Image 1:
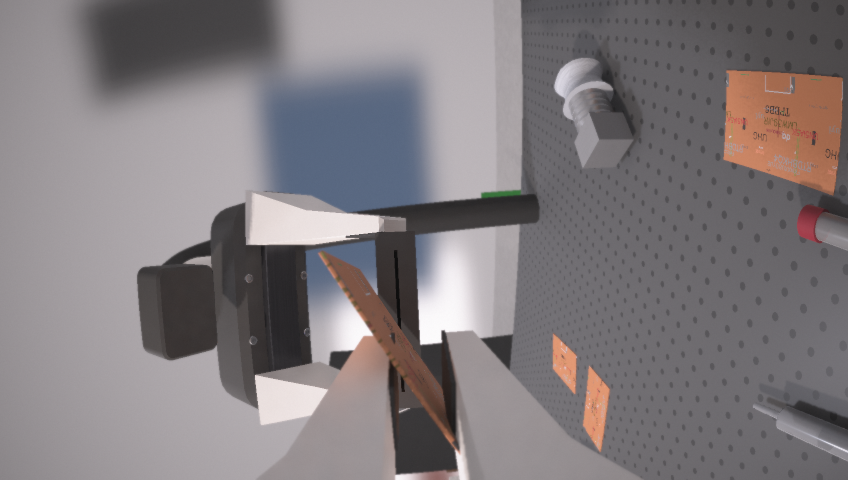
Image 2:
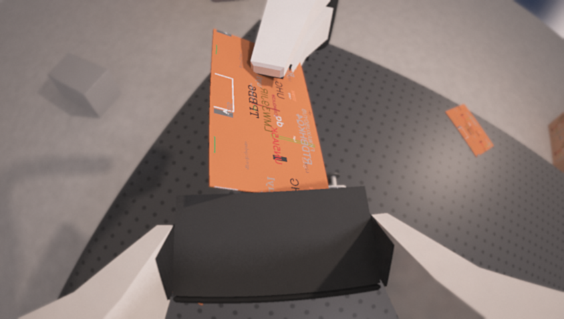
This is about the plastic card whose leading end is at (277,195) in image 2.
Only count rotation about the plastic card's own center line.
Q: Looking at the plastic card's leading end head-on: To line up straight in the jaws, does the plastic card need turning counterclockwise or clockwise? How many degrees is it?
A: counterclockwise, 31°
